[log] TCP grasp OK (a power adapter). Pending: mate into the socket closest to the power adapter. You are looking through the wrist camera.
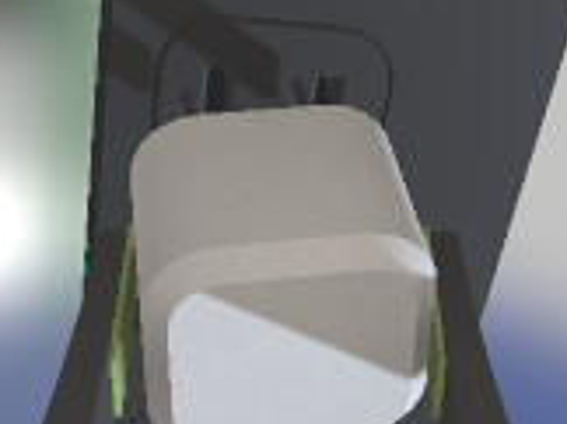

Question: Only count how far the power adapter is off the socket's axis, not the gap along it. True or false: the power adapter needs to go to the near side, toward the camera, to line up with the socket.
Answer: False

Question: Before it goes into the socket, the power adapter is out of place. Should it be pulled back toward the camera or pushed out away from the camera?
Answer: Pushed out

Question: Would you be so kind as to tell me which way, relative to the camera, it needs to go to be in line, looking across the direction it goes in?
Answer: Away from the camera

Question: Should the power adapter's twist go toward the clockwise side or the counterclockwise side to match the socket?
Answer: clockwise

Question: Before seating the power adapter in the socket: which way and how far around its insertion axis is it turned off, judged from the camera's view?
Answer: counterclockwise 7°

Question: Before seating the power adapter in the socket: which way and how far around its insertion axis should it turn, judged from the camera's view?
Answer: clockwise 7°

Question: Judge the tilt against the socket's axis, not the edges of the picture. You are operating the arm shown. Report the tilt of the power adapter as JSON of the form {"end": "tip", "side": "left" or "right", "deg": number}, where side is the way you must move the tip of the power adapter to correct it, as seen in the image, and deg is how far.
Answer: {"end": "tip", "side": "right", "deg": 5}

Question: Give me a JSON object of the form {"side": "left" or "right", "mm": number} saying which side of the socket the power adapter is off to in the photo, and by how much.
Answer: {"side": "left", "mm": 3.7}

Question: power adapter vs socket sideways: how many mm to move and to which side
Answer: 3.7 mm, right
